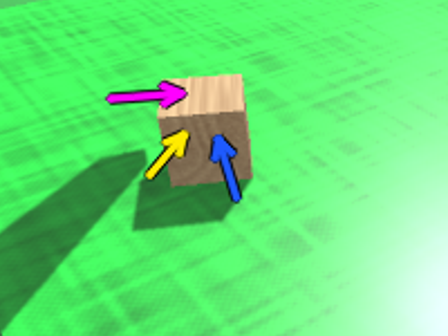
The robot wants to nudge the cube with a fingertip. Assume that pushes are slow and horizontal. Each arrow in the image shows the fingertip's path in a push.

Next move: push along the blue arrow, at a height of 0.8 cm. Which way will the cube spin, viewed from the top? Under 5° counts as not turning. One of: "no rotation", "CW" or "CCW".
CCW
